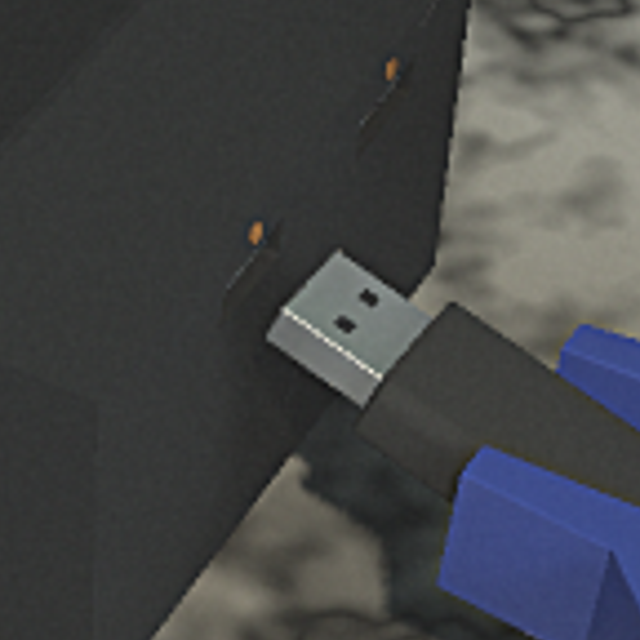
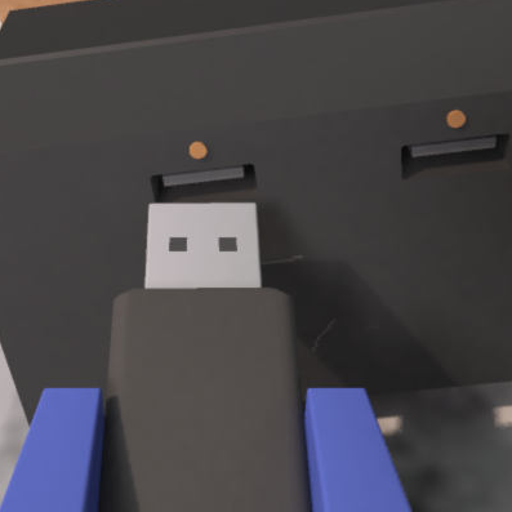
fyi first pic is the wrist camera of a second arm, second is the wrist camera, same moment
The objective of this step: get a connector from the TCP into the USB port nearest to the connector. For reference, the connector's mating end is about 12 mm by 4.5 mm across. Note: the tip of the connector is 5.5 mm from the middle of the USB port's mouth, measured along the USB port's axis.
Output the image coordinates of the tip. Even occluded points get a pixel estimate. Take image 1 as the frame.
(300, 293)

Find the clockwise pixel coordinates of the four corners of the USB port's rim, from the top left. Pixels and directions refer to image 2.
(149, 175), (254, 163), (258, 197), (156, 209)

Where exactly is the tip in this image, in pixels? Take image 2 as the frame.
(202, 213)

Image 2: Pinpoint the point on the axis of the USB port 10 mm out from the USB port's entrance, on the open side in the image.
(204, 238)

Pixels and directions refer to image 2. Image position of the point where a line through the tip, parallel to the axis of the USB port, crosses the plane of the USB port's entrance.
(202, 186)

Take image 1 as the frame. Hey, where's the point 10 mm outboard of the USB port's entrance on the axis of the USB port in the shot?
(342, 308)

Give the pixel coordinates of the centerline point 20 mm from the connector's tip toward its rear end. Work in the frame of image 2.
(203, 380)

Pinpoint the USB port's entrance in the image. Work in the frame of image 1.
(251, 273)

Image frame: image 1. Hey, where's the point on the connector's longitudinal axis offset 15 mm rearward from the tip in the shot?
(425, 382)

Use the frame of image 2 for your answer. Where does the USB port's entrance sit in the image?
(204, 186)

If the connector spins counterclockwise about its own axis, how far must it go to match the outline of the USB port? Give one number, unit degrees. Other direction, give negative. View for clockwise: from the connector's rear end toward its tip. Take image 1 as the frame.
8

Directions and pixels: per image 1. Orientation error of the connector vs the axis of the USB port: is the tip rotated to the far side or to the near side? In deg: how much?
11° to the near side

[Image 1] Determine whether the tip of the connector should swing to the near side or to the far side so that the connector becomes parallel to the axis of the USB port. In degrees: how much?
11° to the far side

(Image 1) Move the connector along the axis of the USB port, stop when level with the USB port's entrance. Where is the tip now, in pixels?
(250, 274)

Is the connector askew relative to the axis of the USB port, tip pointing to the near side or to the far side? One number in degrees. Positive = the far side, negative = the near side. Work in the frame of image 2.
-18
